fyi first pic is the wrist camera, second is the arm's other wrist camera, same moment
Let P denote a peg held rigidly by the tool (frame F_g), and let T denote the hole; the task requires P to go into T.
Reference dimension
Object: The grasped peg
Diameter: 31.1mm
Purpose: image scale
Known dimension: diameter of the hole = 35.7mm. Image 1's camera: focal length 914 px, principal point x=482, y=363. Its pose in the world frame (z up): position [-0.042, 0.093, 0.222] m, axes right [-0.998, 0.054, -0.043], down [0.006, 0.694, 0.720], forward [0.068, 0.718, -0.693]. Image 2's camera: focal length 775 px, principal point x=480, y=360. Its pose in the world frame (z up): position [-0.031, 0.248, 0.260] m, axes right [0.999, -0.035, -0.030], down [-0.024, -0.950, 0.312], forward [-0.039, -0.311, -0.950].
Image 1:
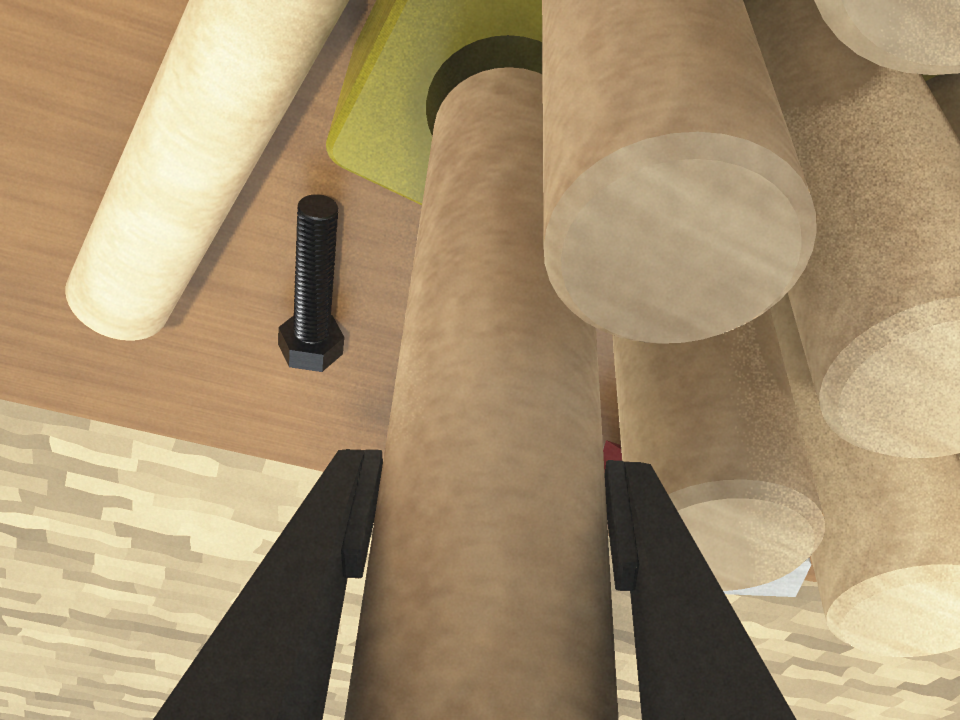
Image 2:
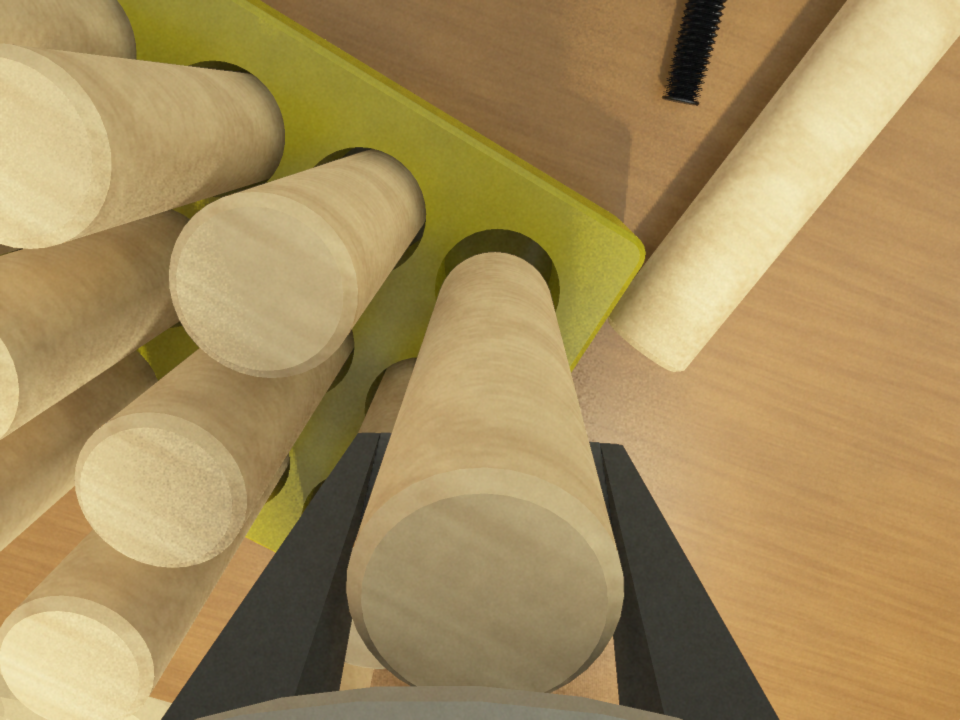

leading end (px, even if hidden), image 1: x=509, y=131
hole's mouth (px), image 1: x=507, y=113
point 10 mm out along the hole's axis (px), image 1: x=506, y=138
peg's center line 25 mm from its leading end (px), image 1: x=505, y=204
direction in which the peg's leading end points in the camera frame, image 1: [0.05, -0.72, 0.69]
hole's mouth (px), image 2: x=497, y=291
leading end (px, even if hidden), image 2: x=494, y=307
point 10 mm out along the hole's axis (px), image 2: x=496, y=299
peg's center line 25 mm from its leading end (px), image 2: x=493, y=332
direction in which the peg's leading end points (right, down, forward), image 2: [0.03, -0.31, 0.95]
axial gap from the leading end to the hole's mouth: 10.6 mm
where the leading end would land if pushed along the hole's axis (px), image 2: x=495, y=298
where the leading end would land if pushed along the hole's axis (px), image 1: x=510, y=105
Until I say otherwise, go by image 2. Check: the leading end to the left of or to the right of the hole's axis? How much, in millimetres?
left, 0.6 mm
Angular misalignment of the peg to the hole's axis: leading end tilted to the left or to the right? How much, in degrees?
0°
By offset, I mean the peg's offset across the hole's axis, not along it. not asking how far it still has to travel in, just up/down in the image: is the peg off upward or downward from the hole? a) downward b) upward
a
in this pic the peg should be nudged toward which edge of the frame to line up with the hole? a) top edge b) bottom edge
a
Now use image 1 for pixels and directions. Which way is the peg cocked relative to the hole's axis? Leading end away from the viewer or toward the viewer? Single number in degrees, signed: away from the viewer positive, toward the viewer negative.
0
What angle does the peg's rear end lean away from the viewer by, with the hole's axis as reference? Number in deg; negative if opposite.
0
